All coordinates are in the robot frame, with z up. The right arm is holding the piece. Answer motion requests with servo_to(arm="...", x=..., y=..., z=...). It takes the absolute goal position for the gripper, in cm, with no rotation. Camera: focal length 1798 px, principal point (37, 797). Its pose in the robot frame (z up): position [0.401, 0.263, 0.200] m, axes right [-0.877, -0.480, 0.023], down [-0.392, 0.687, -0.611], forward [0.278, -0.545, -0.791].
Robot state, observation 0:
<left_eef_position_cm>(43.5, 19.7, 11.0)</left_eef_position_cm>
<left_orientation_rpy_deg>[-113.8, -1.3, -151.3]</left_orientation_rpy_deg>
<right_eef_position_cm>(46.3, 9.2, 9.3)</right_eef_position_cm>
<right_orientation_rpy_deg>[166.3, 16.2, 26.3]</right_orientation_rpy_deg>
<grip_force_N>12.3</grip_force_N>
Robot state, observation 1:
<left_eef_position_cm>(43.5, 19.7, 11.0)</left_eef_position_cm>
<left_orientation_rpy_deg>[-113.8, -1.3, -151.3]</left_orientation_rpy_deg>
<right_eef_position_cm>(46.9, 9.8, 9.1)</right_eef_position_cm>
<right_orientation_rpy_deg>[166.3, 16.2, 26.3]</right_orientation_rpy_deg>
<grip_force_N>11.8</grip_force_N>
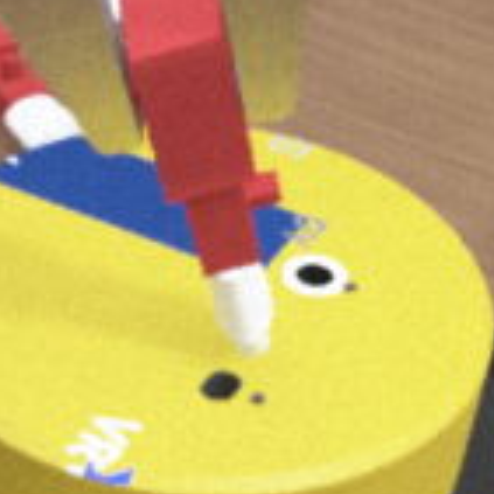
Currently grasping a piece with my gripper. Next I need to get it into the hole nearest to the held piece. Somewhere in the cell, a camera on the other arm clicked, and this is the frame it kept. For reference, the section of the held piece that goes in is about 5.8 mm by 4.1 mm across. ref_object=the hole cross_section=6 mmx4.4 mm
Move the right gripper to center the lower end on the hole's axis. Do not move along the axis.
servo_to(arm="right", x=46.9, y=10.7, z=9.1)
